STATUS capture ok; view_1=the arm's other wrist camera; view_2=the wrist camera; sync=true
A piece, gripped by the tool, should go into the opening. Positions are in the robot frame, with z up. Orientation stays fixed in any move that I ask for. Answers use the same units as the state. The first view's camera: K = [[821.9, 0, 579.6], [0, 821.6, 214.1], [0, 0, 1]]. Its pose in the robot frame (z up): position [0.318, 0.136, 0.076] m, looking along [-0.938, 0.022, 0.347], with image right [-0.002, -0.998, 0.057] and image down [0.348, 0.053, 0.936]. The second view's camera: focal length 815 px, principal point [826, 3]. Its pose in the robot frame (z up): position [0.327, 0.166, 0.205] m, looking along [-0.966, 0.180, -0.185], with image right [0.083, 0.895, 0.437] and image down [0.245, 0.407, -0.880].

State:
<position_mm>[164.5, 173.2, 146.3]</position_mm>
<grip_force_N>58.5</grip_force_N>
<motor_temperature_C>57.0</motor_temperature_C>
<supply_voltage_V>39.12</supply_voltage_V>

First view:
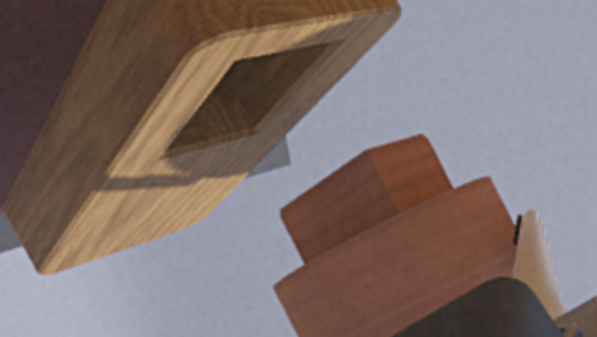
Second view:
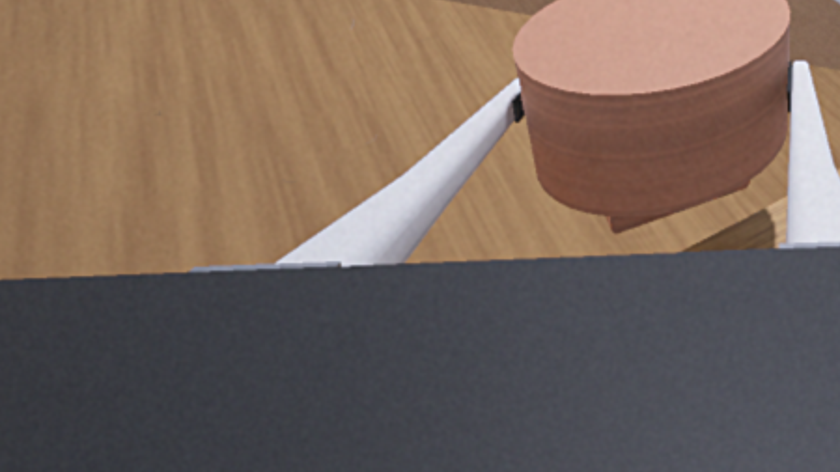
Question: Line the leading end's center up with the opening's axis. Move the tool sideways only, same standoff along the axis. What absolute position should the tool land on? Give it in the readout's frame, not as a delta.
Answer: [195.8, 173.8, 135.1]
